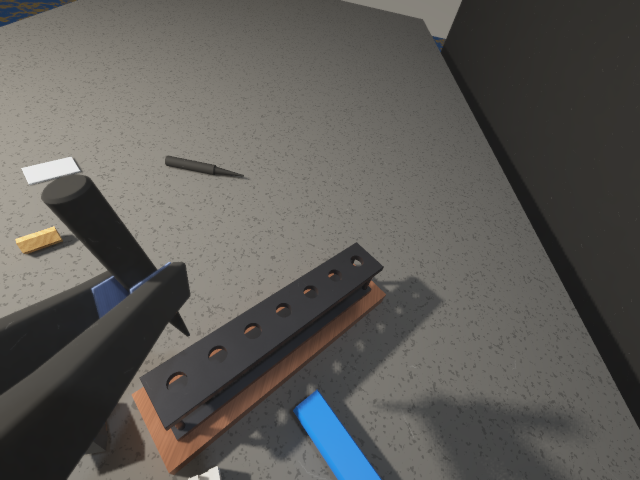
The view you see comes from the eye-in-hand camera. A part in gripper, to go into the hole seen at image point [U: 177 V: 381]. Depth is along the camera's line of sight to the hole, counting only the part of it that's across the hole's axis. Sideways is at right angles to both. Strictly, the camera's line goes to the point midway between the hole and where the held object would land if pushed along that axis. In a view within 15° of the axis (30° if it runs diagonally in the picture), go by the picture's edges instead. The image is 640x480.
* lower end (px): [188, 335]
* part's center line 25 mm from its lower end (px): [169, 312]
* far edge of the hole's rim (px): [173, 373]
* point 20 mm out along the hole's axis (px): [170, 370]
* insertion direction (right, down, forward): [-0.16, 0.65, 0.74]
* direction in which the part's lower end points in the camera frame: [0.04, 0.67, 0.75]
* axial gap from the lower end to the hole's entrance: 41 mm
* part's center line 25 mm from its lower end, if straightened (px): [180, 312]
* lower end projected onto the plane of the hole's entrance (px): [198, 362]
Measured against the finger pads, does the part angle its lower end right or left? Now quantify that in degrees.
left, 0.4°
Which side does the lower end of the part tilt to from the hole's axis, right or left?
right
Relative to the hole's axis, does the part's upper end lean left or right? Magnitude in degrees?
left, 9.0°
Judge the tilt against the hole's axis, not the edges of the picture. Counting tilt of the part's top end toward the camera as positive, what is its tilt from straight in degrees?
-7.5°
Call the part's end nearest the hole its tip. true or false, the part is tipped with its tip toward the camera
true
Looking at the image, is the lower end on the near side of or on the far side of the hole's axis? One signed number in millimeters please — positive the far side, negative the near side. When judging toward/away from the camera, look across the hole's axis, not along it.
+4
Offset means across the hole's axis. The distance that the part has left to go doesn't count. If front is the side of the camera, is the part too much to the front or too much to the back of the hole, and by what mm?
Too much to the back, 4 mm.
